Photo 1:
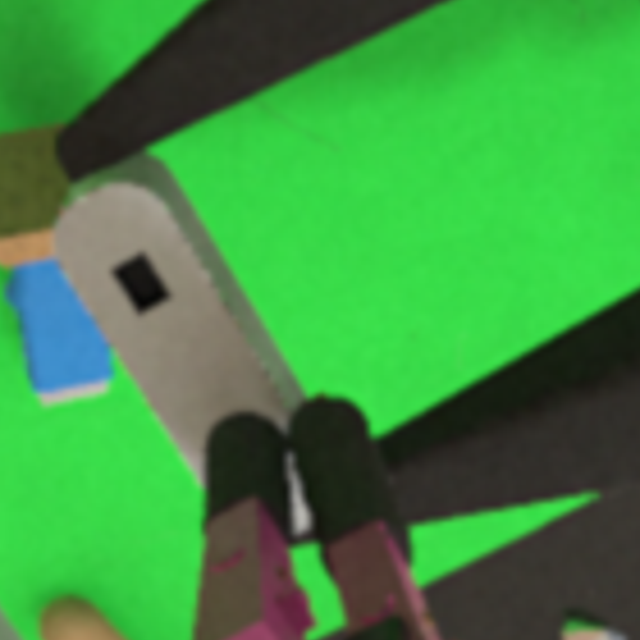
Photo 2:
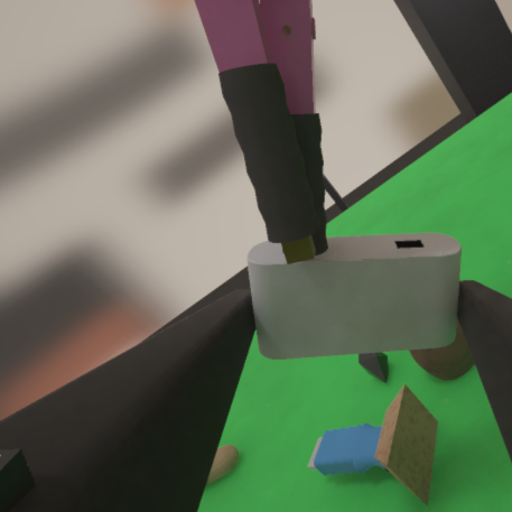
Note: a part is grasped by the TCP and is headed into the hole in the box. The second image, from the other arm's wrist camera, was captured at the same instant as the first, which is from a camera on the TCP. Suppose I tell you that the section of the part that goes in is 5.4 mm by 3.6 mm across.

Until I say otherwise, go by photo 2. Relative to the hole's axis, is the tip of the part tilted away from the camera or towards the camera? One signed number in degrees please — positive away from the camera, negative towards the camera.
1
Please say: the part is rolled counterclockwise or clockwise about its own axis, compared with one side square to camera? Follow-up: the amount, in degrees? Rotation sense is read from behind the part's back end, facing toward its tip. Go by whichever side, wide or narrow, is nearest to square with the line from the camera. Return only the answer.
Clockwise, 12°
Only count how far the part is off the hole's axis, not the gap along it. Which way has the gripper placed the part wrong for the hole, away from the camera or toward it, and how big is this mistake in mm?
Toward the camera, 11.7 mm.
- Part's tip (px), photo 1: (321, 412)
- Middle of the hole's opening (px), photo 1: (141, 283)
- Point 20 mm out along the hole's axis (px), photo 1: (133, 326)
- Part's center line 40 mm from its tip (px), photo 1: (377, 582)
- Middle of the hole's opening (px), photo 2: (409, 244)
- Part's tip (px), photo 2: (302, 258)
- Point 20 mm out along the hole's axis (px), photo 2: (411, 159)
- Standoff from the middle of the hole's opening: 2.5 mm
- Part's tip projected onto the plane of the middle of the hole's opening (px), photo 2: (302, 269)
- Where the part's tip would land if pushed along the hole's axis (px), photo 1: (320, 406)
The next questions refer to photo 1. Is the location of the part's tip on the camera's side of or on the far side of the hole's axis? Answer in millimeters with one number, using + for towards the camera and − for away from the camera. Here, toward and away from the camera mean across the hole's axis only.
-15.1
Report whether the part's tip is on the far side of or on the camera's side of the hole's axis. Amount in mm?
Far side, 15.1 mm
